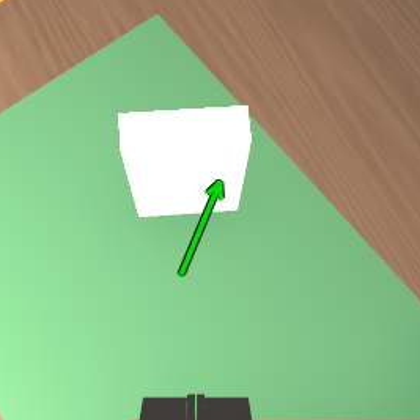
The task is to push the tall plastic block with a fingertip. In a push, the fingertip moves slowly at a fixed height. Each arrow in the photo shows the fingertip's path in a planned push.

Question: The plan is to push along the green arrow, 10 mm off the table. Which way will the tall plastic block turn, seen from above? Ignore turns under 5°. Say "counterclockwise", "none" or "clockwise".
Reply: counterclockwise
